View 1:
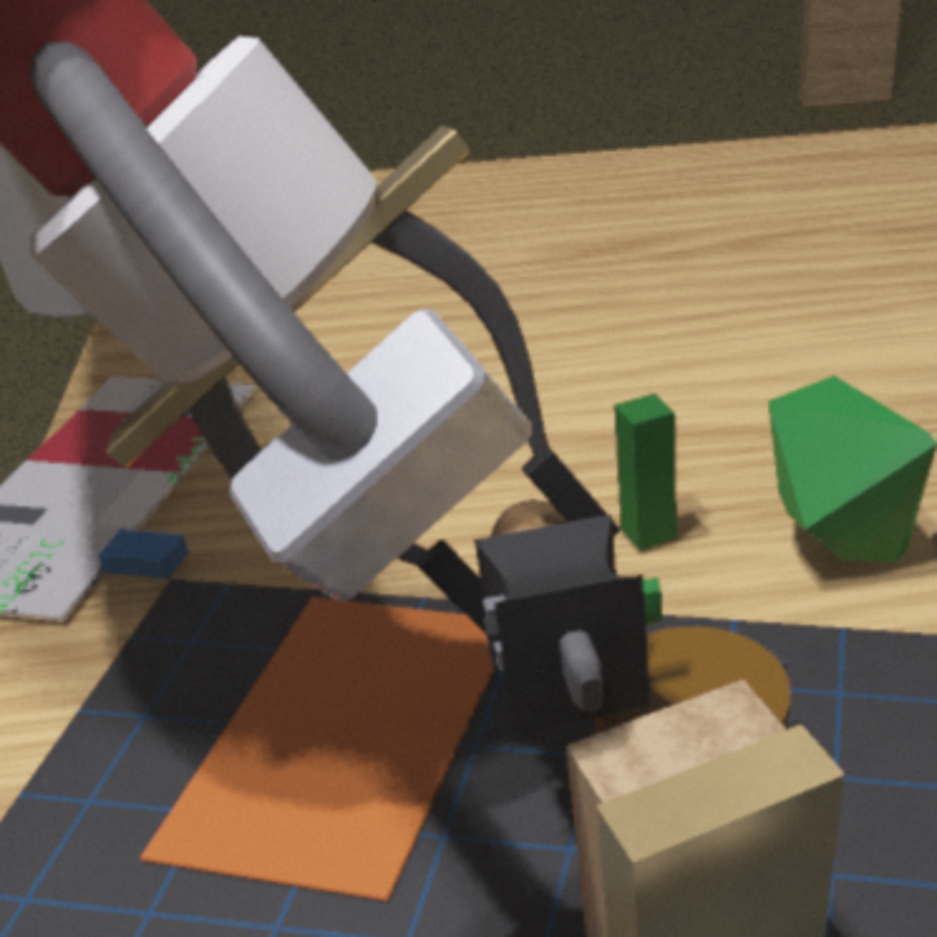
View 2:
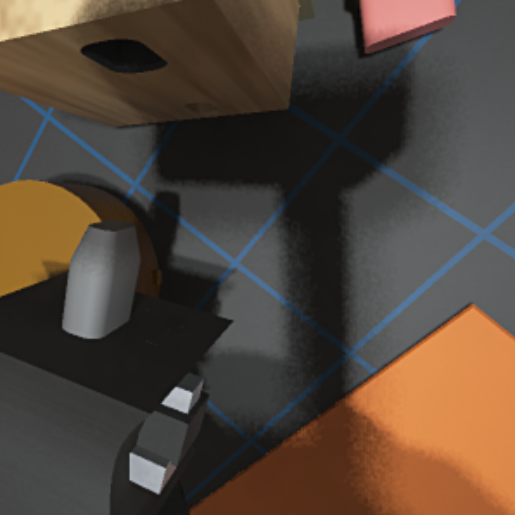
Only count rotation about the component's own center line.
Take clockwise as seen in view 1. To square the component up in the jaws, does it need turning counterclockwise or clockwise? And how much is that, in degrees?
Counterclockwise, 31.6°
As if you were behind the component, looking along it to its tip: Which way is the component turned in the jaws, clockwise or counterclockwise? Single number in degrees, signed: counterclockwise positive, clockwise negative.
31.6
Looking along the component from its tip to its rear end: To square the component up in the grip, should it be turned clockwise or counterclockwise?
Counterclockwise
